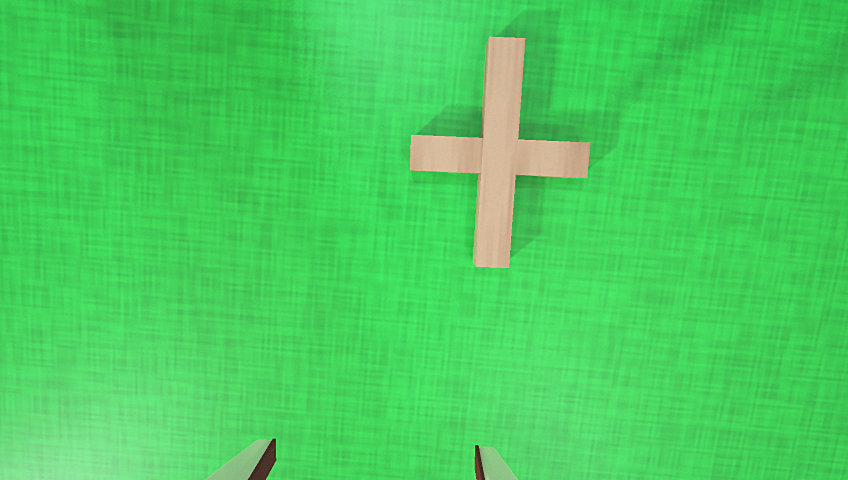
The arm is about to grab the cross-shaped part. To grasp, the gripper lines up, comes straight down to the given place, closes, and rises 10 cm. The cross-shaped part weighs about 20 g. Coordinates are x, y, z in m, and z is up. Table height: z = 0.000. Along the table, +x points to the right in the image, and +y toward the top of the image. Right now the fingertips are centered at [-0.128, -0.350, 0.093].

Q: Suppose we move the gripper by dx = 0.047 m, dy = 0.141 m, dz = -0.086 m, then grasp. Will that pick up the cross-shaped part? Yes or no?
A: Yes

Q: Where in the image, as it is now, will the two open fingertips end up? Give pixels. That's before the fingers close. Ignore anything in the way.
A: [433, 41] and [565, 44]

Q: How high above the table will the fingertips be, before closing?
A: 0.007 m
